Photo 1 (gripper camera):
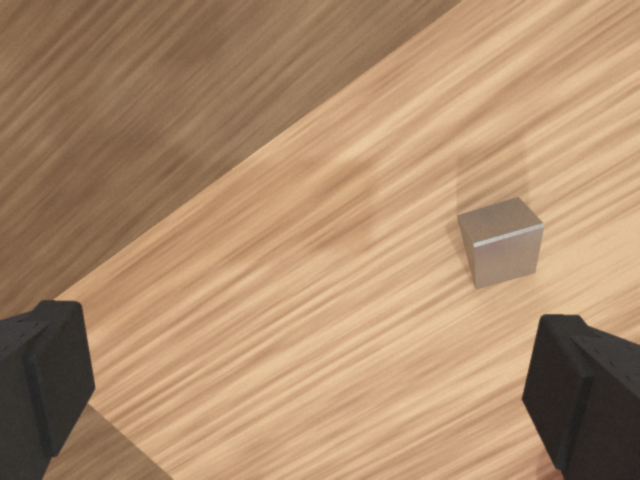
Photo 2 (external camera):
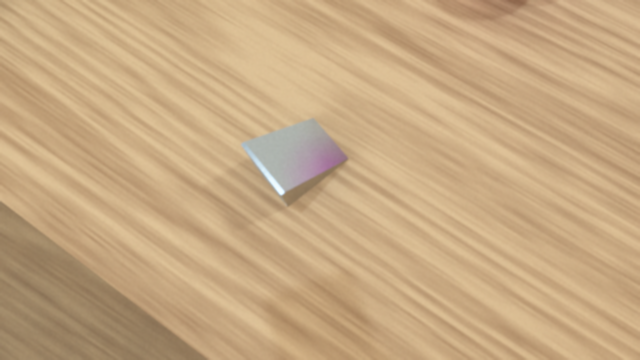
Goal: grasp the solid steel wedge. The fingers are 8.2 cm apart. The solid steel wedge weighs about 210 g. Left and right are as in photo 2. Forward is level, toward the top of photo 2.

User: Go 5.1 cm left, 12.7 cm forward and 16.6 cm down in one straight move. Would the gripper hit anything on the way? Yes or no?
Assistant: No
